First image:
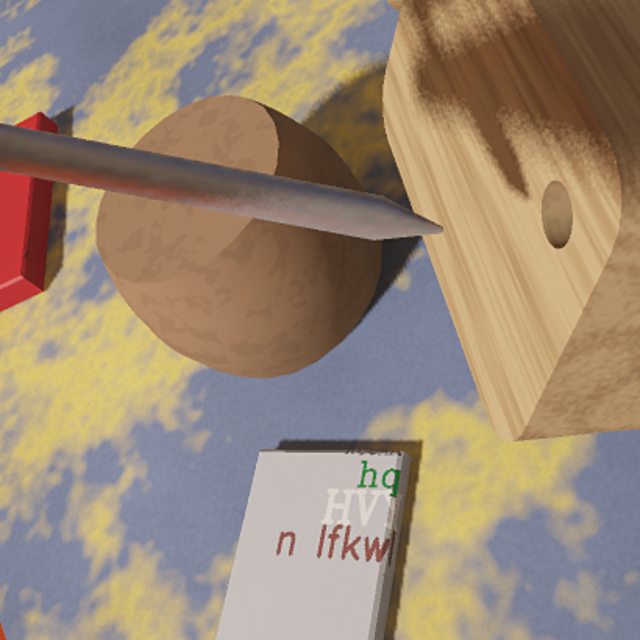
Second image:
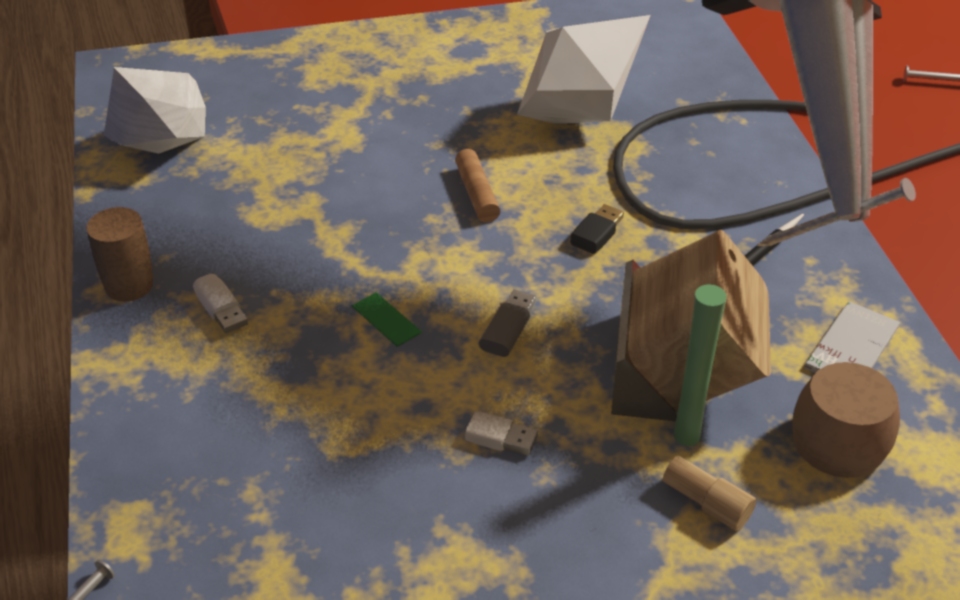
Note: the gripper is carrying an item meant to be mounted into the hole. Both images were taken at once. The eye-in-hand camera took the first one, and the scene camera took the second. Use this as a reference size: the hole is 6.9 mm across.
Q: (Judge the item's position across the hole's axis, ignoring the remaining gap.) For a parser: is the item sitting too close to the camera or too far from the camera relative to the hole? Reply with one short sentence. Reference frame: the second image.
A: It is too far from the camera.
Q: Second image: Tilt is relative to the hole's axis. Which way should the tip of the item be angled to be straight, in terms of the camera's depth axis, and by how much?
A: Toward the camera, 13°
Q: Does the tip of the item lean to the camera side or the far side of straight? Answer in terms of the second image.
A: It leans to the far side, by 13°.
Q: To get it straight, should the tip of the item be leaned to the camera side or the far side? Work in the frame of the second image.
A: Lean it 13° to the camera side.
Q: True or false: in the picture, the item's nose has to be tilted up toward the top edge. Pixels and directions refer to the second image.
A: False
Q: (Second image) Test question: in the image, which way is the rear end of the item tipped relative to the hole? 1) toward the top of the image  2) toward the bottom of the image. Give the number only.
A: 2
